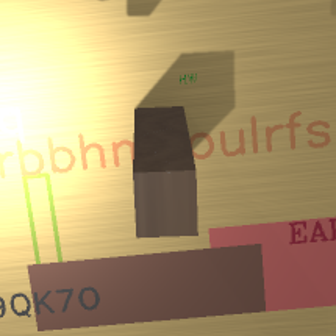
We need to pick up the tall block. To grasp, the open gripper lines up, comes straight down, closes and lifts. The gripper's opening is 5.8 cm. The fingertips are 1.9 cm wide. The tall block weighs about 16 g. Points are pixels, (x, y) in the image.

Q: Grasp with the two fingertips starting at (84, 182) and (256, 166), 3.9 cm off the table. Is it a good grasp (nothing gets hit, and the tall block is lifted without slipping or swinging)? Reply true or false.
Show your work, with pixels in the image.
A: Way in: clear.
The fingers overlap it by 2.7 cm from their tips.
Width at the pads: 1.8 cm
Once gripped, the pads press on it head-on.
Weight: about 16 g
Center of mass: (162, 164), 0.4 cm horizontally from the middle of where it's gripped
The pads can hold that.
Answer: true
